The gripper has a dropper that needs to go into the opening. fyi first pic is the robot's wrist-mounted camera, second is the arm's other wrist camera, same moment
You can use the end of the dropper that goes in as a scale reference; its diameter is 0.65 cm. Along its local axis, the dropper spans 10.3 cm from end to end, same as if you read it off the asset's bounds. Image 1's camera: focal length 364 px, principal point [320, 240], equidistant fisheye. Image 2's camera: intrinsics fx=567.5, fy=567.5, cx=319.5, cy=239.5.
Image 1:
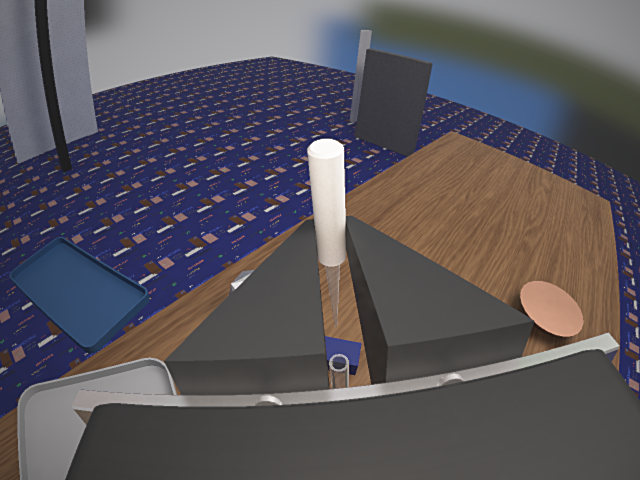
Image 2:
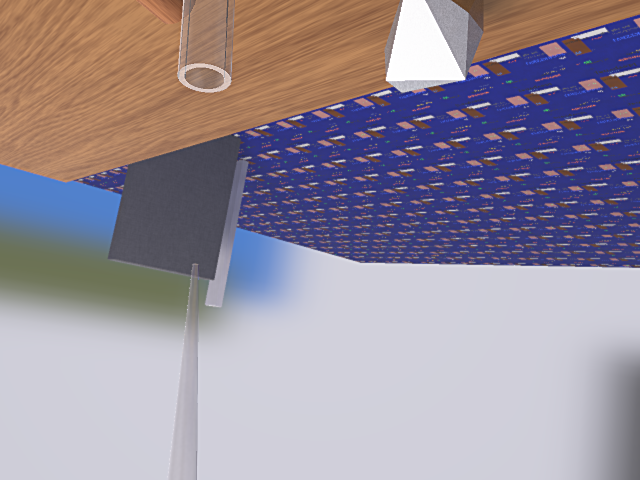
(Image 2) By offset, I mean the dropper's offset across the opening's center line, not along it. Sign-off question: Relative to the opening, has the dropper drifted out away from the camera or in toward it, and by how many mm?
In toward the camera, 1 mm
